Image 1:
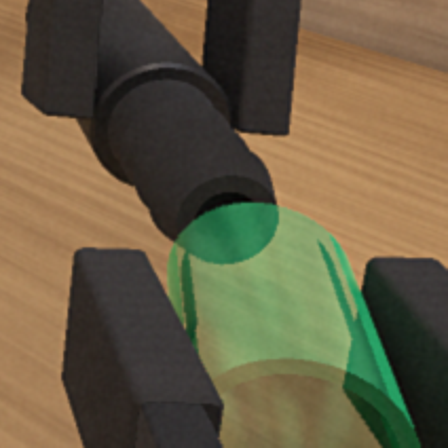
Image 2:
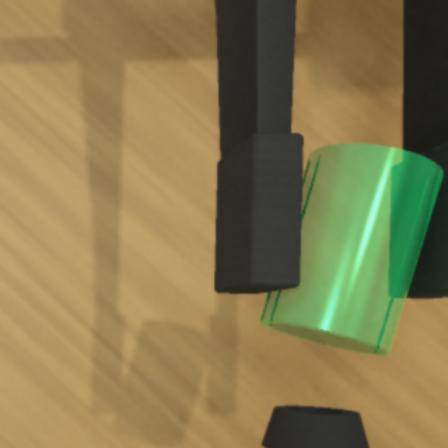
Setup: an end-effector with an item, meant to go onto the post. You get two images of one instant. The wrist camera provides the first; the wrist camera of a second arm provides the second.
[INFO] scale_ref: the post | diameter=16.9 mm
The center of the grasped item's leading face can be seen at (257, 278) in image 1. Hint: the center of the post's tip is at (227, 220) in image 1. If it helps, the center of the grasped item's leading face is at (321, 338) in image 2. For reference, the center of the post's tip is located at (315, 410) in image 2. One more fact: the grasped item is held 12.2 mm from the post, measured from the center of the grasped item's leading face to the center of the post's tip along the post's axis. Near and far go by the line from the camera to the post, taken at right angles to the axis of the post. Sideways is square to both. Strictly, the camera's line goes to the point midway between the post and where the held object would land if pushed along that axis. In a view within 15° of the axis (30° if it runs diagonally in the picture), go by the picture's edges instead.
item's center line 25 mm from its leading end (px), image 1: (289, 418)
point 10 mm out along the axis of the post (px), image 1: (258, 263)
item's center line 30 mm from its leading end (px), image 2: (372, 167)
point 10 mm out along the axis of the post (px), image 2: (317, 351)
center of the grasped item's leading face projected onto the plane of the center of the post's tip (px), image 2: (318, 409)
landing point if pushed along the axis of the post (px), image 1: (220, 225)
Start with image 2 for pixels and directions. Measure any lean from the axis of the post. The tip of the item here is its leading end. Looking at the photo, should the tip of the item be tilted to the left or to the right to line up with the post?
To the right.
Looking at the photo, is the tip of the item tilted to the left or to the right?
To the left.
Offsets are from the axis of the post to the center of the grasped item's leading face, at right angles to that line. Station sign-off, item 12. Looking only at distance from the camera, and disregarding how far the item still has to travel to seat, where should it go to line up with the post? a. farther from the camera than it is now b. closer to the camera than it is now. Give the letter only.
b
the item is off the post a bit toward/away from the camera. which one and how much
away, 1.0 mm
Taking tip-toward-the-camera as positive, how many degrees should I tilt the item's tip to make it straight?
-7 degrees
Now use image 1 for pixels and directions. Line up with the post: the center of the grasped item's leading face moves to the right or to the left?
right
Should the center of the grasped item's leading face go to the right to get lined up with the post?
yes
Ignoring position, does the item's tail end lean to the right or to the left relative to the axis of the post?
left
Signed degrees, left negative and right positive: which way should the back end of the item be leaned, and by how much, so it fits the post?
+12°
